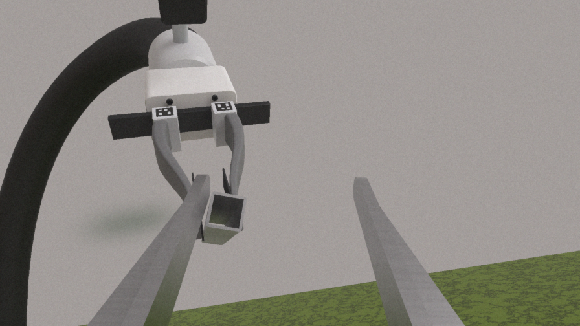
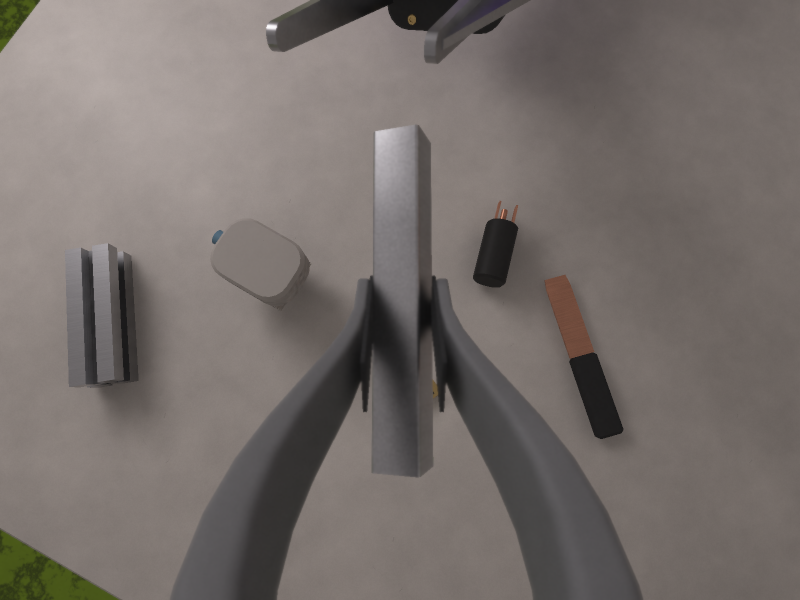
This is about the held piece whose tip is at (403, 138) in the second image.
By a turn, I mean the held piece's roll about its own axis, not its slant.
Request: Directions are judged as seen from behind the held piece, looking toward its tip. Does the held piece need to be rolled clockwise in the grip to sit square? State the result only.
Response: Yes
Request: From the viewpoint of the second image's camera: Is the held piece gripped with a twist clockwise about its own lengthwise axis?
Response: No
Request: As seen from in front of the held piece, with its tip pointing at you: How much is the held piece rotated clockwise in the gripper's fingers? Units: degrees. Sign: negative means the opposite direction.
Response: +20
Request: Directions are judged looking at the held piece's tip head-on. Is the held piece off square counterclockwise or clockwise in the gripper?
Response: Clockwise
